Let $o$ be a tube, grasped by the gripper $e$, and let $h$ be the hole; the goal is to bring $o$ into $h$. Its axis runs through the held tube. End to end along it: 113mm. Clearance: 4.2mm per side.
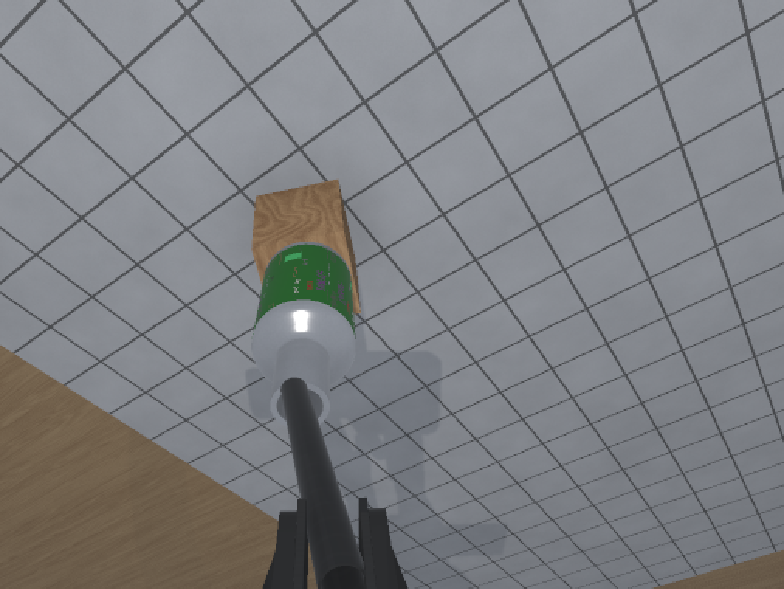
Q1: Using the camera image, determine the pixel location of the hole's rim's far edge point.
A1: [298, 424]
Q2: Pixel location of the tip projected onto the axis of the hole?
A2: [299, 421]
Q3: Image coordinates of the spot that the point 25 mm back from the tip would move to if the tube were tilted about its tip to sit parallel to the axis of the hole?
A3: [290, 435]
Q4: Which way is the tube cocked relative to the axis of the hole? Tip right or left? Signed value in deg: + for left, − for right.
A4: 6
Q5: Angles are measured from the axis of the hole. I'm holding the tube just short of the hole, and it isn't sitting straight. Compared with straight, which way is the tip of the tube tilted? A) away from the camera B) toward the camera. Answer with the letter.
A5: A
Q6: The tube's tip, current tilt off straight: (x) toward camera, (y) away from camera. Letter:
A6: y
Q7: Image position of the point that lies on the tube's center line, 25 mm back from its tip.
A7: [300, 415]
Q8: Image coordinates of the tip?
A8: [294, 390]
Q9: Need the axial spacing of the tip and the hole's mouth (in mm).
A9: 9.2
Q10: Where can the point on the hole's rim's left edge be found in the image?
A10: [276, 405]
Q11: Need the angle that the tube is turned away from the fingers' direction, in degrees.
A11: 12
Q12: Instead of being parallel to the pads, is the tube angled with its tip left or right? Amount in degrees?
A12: 7° left
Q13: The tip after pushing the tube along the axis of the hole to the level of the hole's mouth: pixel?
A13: [295, 375]
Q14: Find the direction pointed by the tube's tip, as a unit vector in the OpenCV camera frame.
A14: [-0.13, -0.24, 0.96]
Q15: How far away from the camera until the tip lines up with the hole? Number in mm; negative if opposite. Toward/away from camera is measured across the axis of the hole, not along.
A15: 14.6
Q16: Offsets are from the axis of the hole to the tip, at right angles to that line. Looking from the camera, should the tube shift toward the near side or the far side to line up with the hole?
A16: Far side
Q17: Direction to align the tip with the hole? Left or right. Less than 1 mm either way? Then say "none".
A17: right
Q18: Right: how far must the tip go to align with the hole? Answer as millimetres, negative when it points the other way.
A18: 2.6
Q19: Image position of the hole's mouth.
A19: [300, 406]
